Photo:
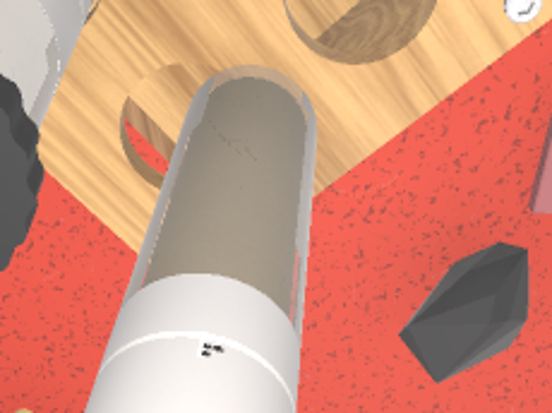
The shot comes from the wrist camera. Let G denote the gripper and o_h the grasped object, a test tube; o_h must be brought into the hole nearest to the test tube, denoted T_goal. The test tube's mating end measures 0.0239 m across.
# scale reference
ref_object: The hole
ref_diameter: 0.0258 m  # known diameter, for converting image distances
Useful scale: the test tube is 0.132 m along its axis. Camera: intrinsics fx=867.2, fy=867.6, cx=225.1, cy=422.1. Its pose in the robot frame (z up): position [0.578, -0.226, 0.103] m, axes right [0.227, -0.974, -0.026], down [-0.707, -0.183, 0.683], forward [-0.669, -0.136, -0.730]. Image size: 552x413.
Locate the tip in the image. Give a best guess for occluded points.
(251, 129)

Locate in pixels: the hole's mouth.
(189, 133)

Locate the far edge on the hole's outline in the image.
(186, 197)

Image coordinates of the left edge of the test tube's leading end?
(193, 122)

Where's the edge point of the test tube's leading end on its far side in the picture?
(246, 183)

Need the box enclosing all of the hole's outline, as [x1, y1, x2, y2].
[119, 63, 259, 197]

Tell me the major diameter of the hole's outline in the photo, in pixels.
141 px

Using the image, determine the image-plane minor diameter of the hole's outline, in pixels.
133 px

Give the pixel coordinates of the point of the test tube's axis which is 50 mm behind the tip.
(219, 285)

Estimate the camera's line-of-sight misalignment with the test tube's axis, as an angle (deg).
25°

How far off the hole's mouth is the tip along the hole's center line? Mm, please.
1 mm

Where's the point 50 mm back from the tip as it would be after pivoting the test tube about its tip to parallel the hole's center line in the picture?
(250, 285)

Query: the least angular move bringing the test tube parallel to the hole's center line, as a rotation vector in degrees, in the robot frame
[5, 1, 0]

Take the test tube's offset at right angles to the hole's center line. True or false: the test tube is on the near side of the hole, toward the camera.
True

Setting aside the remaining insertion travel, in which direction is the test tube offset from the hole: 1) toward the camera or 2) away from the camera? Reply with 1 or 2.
1

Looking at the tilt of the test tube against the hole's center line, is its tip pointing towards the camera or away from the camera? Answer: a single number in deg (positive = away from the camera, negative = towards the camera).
0

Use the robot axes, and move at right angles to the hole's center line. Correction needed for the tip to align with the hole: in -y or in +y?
+y

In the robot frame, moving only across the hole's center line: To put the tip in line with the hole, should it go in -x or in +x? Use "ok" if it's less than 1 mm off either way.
-x

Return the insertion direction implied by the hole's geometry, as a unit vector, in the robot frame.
[0.00, 0.00, -1.00]

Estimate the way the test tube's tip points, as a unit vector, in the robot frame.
[0.02, -0.08, -1.00]

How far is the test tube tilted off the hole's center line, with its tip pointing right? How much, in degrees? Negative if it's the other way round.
5
